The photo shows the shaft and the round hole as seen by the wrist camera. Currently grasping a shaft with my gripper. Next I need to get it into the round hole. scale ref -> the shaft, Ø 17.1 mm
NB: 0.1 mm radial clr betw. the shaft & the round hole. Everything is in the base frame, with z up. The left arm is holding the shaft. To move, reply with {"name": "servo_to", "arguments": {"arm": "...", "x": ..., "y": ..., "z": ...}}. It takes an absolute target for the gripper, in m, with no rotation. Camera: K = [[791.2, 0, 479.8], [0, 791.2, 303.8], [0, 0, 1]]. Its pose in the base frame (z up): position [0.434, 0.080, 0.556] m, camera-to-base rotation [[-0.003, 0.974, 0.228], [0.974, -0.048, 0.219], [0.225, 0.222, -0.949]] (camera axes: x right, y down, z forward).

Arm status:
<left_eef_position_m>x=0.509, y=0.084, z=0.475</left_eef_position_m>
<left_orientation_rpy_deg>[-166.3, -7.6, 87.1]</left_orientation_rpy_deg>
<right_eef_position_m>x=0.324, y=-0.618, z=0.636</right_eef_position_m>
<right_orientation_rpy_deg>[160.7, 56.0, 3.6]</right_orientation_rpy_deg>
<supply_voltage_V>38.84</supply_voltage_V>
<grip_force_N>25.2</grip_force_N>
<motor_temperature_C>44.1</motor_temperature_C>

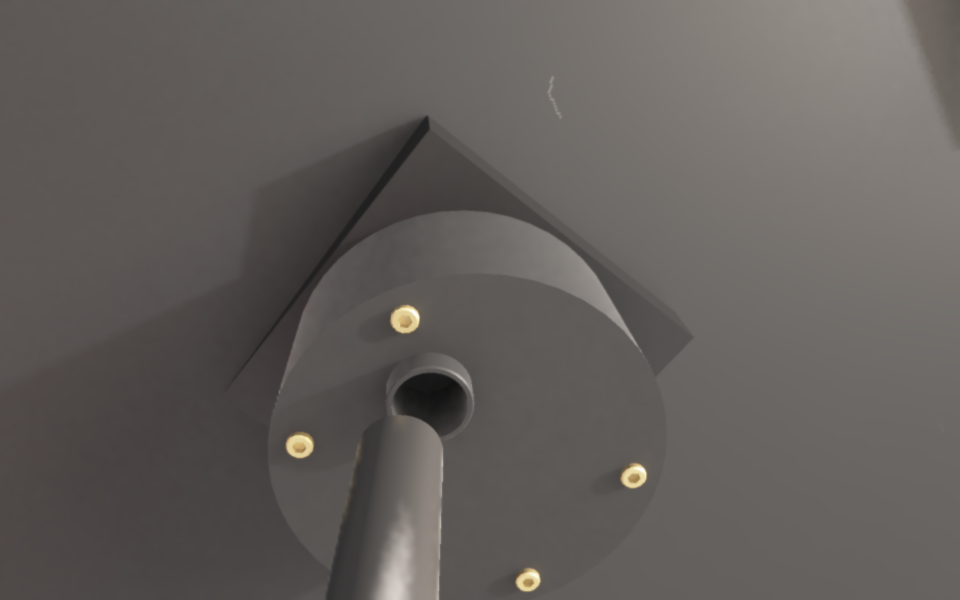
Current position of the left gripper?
x=0.509, y=0.084, z=0.475

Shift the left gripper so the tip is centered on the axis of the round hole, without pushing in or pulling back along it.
{"name": "servo_to", "arguments": {"arm": "left", "x": 0.511, "y": 0.090, "z": 0.476}}
